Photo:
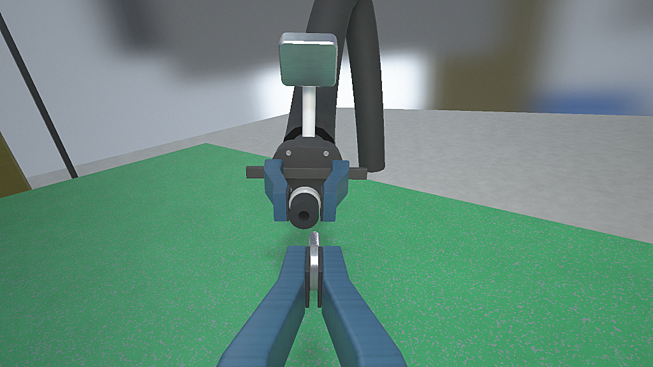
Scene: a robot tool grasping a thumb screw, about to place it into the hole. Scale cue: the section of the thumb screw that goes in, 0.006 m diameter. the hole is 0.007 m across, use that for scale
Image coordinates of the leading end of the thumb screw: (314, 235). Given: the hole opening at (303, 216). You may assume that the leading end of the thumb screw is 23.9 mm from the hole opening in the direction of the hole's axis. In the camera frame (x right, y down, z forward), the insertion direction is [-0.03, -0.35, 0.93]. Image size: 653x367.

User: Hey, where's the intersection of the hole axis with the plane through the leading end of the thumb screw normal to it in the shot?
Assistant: (302, 236)
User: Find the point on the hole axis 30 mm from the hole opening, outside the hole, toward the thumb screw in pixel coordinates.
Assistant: (301, 242)
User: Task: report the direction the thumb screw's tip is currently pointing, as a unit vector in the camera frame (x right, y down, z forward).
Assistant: [-0.03, -0.35, 0.93]
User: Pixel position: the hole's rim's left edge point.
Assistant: (298, 215)
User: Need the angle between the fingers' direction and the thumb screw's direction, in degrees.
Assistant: 5°
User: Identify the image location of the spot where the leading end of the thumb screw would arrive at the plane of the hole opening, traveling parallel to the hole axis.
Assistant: (314, 215)
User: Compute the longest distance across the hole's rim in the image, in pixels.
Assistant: 11 px
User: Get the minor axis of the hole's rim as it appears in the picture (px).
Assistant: 10 px
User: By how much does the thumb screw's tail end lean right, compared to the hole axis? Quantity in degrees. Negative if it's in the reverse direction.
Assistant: 0
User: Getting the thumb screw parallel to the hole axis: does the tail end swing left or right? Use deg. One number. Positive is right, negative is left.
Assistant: 0
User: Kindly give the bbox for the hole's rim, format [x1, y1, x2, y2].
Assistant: [298, 211, 309, 220]
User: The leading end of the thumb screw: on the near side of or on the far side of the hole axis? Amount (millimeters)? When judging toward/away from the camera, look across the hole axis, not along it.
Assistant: near side, 1 mm
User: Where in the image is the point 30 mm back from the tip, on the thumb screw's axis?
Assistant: (313, 271)
